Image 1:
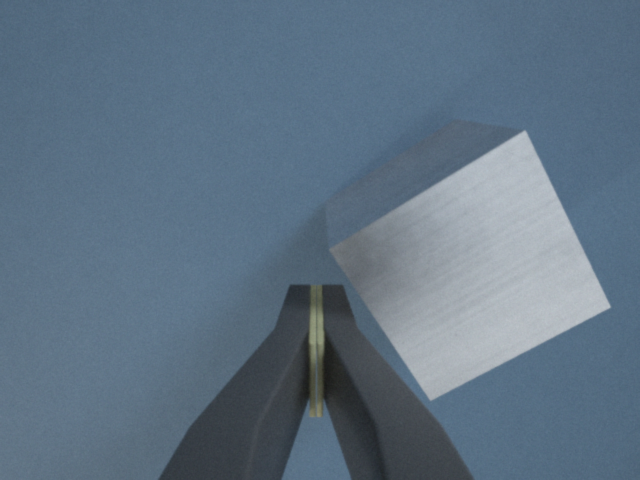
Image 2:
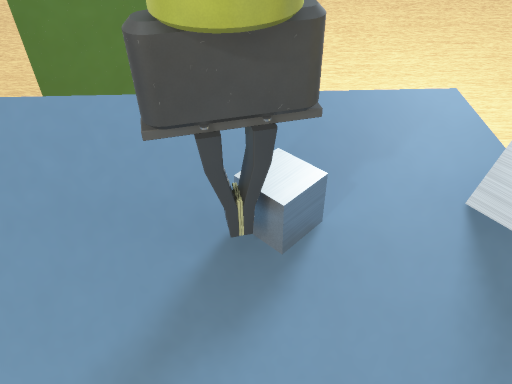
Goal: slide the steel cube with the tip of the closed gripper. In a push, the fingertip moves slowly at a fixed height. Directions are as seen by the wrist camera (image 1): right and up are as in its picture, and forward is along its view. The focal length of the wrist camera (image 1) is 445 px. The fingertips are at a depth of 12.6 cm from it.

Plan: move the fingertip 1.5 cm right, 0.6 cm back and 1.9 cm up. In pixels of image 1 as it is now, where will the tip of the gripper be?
(372, 247)

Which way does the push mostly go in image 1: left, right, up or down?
up

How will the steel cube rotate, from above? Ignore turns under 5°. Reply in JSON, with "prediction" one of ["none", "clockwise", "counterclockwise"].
{"prediction": "clockwise"}
